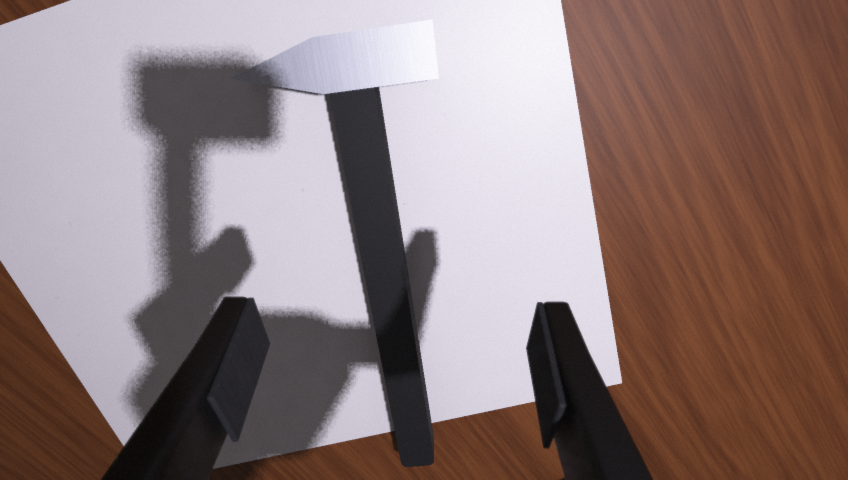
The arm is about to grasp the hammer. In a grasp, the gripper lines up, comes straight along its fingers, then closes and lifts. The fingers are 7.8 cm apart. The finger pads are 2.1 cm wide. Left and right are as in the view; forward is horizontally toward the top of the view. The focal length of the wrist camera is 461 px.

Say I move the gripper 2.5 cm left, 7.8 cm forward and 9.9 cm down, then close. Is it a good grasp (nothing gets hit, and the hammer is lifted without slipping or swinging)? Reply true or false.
false
